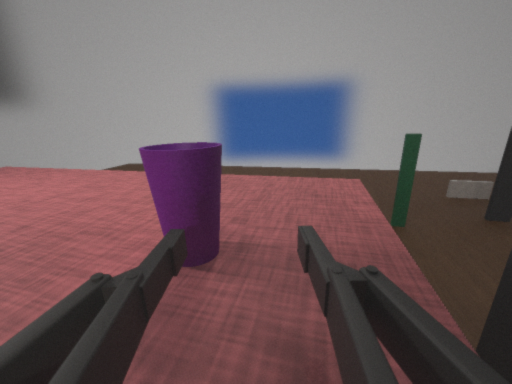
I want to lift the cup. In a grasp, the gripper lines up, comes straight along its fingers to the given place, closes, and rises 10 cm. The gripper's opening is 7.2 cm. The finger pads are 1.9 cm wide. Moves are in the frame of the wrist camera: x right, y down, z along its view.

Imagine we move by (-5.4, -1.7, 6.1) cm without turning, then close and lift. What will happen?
It's held firmly, and lifts cleanly.
